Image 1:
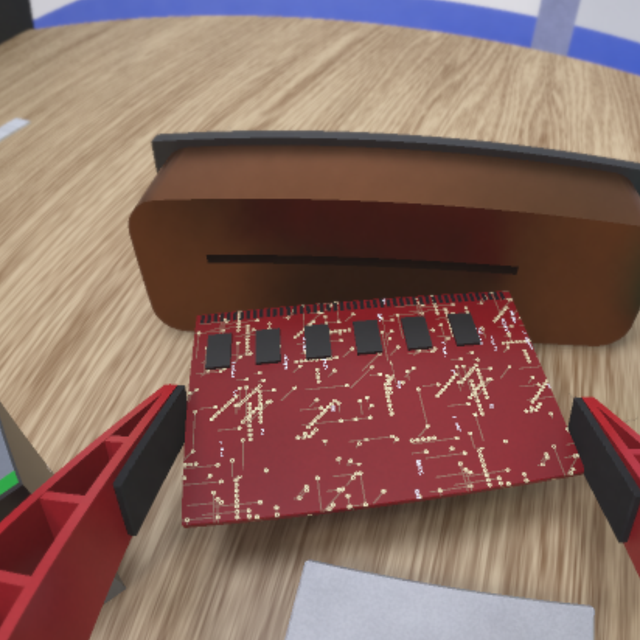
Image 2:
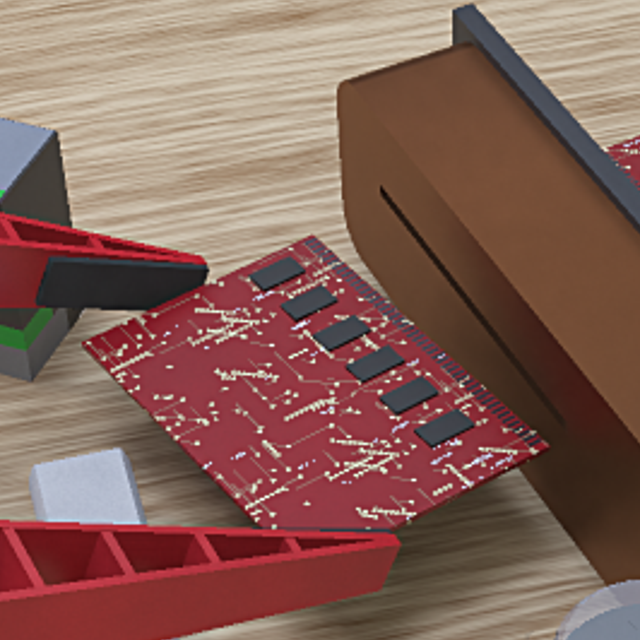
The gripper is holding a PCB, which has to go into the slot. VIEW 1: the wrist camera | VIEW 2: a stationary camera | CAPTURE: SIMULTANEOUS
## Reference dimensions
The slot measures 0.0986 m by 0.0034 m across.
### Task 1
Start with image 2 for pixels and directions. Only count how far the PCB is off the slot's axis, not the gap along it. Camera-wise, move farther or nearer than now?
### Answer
Nearer
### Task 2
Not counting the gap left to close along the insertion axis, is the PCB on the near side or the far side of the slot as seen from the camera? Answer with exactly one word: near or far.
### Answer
far
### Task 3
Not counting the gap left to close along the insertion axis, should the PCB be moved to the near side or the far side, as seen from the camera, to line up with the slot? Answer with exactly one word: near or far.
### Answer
near
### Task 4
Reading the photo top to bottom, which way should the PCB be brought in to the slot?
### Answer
Toward the top
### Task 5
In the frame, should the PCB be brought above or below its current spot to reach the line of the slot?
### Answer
Above
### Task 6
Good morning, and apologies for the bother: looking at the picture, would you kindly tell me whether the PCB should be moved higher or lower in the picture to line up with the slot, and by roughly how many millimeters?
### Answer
Higher, by 4 mm
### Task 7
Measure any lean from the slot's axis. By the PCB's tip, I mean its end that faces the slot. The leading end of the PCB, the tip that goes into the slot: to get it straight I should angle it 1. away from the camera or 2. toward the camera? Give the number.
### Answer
2
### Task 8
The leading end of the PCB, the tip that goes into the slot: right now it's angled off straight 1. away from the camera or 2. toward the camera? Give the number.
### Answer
1
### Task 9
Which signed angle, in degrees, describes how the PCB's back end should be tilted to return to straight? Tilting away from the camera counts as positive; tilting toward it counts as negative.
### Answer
+7.3°
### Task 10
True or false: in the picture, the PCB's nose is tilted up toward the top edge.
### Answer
True
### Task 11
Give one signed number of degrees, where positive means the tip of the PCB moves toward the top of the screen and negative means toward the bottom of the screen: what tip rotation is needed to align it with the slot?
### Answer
-6.3
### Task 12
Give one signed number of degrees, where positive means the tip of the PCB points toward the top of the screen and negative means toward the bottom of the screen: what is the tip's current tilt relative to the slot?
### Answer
6.3
